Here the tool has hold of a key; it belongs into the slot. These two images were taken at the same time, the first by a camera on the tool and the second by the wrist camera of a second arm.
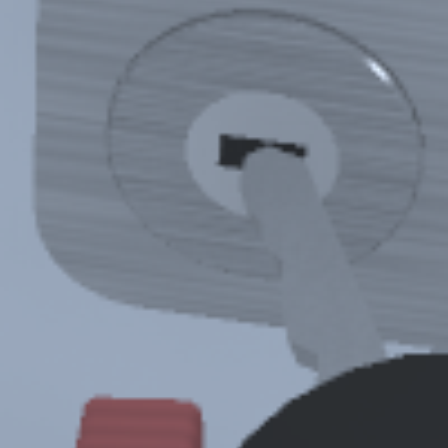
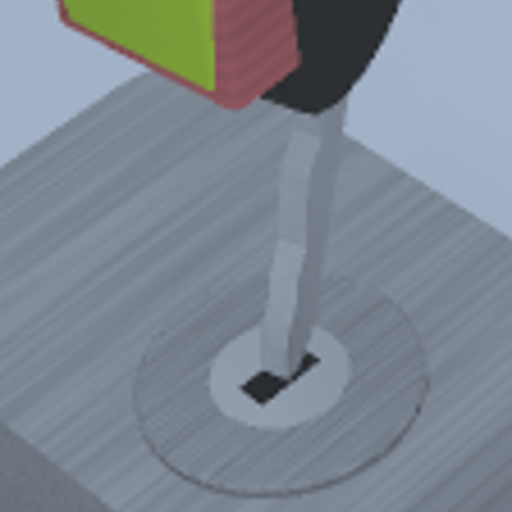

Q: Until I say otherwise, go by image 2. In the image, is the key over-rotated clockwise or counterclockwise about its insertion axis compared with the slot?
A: counterclockwise
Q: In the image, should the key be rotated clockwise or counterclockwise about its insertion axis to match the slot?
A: clockwise
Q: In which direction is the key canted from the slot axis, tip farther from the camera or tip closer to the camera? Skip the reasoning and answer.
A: closer
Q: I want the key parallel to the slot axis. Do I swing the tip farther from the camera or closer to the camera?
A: farther
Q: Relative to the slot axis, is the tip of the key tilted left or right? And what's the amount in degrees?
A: left, 17 deg
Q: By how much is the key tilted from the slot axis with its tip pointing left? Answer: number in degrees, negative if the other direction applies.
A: +17
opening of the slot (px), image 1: [262, 156]
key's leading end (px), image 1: [262, 162]
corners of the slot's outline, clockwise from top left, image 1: [220, 133], [306, 145], [303, 178], [218, 166]
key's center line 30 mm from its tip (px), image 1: [364, 418]
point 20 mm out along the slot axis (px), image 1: [225, 316]
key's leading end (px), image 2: [280, 370]
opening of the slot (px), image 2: [279, 374]
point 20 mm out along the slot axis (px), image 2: [241, 211]
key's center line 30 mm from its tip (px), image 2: [325, 60]
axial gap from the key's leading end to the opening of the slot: 0.6 mm
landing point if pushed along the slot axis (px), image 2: [281, 374]
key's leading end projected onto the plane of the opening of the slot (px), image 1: [263, 157]
